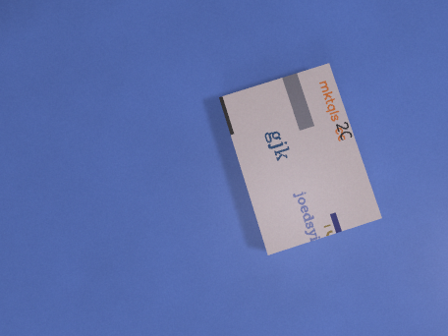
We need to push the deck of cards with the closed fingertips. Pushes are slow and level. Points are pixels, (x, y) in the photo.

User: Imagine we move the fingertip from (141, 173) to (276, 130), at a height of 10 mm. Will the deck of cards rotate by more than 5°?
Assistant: Yes
